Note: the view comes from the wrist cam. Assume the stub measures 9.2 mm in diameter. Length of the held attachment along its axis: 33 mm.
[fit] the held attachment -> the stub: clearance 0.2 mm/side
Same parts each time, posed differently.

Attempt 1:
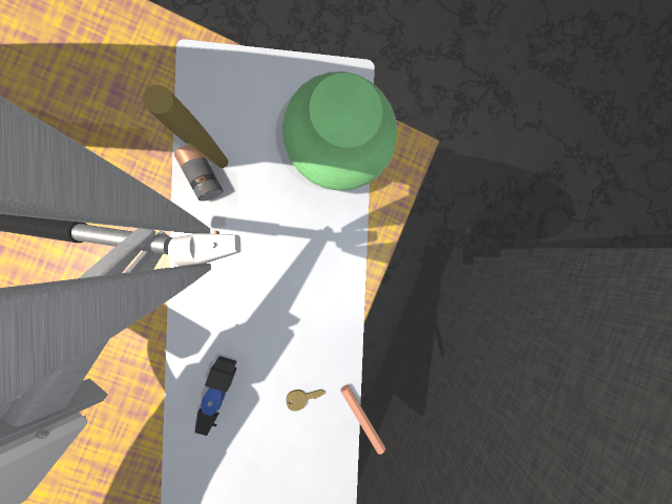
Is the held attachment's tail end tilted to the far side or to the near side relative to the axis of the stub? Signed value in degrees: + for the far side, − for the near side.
-6

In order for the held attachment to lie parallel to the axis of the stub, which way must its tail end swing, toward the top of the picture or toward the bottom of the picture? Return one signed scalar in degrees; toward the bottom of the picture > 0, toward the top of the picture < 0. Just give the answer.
15

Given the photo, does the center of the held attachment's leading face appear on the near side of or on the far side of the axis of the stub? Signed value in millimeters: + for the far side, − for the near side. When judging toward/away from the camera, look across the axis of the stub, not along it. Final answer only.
3

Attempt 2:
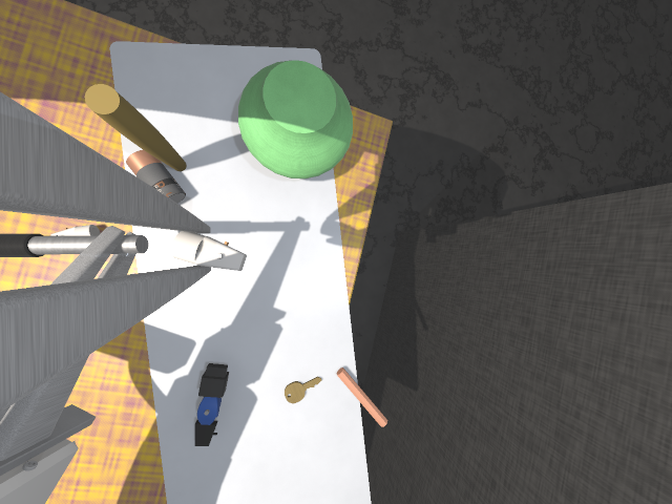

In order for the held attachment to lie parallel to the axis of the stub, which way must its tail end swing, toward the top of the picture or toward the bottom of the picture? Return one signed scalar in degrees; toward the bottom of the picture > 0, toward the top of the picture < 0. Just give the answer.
-17

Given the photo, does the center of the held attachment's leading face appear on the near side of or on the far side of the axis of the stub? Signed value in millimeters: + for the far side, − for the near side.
4

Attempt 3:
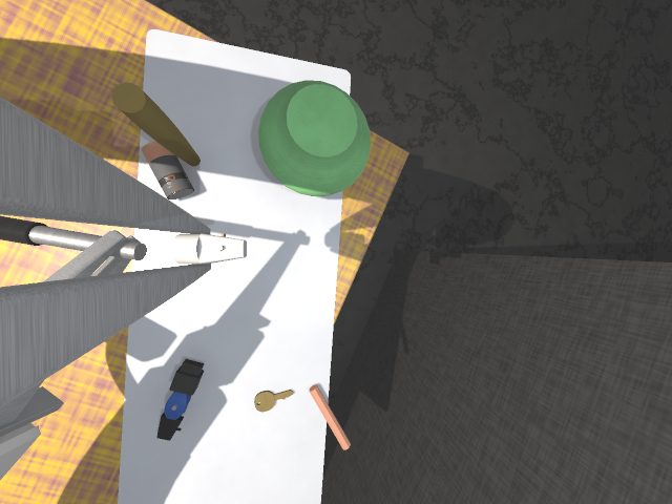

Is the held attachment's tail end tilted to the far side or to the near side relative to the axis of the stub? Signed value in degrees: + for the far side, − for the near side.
-2

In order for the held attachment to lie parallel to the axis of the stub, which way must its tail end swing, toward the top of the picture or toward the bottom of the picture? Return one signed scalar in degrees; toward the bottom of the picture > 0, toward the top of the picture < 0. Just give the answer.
10

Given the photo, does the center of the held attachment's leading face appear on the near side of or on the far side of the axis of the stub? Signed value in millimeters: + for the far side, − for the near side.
1

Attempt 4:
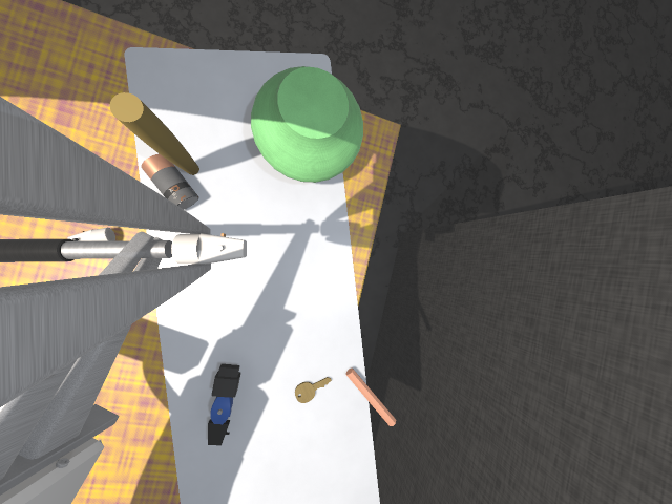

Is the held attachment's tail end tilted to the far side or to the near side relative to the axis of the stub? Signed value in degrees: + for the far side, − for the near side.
0

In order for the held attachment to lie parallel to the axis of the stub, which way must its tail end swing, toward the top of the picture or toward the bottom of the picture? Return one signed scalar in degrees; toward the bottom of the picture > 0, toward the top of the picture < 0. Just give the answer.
0

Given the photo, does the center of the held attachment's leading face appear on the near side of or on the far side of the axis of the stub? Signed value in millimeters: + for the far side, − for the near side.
0

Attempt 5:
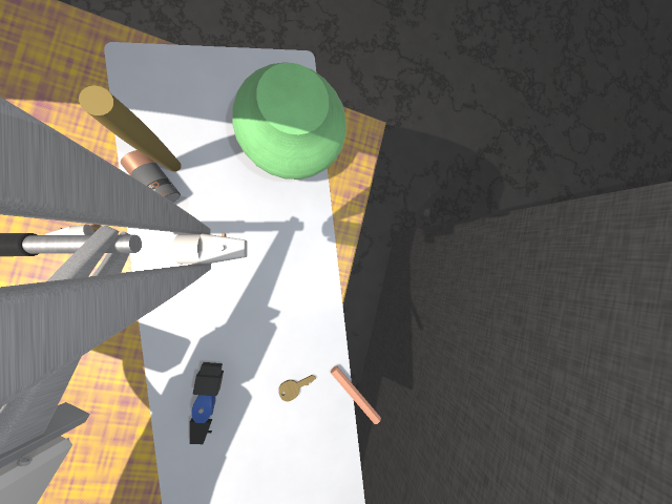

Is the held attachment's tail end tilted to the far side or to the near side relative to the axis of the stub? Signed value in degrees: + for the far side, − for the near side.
1

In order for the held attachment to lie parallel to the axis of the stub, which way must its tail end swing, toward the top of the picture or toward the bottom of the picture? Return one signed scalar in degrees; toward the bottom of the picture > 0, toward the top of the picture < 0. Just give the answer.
0

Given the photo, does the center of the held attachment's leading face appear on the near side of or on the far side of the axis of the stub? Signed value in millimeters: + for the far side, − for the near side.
1

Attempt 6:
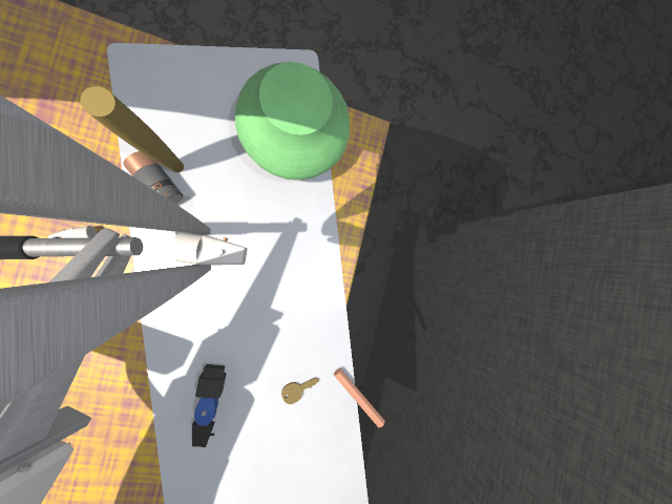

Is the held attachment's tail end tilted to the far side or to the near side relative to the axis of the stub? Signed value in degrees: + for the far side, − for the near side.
0

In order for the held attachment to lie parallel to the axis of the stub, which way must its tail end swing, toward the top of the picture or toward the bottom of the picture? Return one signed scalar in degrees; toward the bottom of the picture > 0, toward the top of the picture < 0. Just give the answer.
-9

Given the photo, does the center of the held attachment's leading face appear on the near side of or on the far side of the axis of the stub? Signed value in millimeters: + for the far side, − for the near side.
4

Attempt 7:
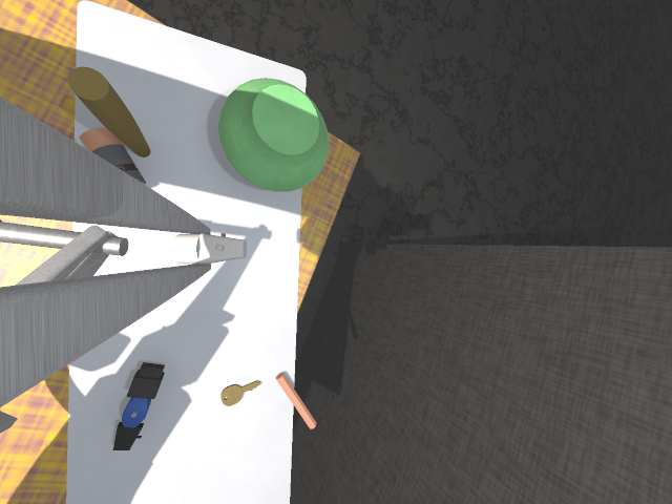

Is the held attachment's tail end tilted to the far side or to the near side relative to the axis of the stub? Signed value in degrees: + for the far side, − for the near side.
-14

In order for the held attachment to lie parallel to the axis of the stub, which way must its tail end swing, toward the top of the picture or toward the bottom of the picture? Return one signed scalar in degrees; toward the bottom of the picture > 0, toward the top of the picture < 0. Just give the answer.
8

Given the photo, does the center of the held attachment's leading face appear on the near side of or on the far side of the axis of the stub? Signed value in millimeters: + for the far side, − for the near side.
-3

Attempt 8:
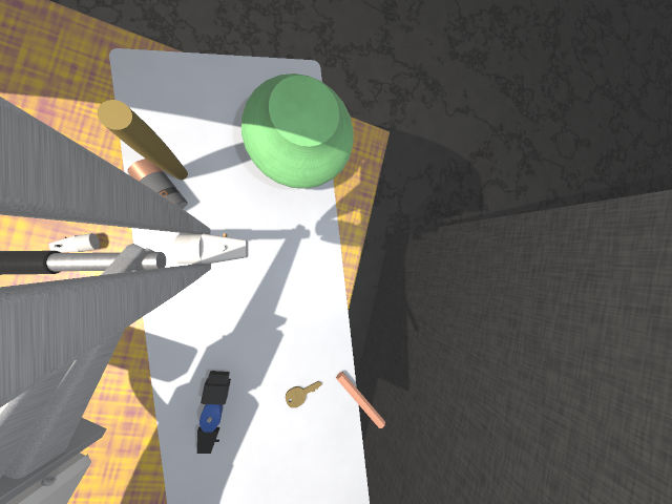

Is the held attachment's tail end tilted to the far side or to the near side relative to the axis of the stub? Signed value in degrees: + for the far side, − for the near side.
1

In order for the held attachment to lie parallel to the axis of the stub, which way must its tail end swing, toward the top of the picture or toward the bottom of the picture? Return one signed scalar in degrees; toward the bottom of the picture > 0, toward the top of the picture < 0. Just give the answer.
0

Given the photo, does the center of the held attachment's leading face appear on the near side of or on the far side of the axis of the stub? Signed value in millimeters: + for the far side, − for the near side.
0
